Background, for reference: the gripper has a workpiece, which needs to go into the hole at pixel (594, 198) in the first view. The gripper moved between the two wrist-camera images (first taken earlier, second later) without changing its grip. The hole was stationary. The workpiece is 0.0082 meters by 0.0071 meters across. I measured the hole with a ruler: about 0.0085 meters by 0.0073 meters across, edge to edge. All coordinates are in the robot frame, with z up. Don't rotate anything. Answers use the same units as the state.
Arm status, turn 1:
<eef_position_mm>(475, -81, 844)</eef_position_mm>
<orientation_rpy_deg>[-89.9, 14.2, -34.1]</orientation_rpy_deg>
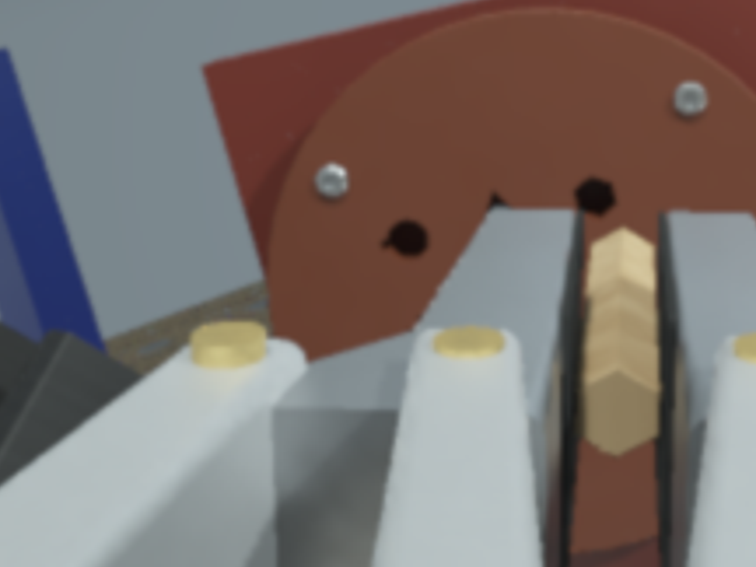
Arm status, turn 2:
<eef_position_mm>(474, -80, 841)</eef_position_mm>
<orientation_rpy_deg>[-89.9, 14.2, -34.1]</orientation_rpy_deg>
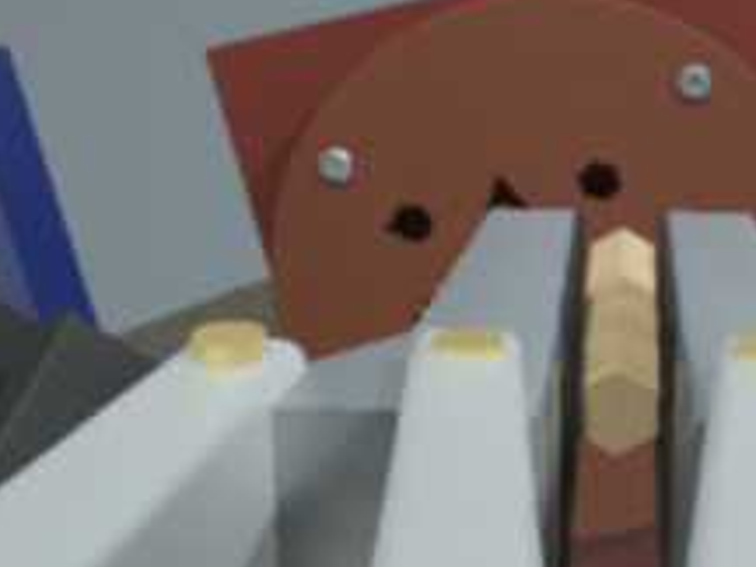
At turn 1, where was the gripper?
(475, -81, 844)

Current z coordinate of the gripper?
841 mm

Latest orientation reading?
[-89.9, 14.2, -34.1]

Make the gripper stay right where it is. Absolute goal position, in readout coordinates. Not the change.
(474, -80, 841)
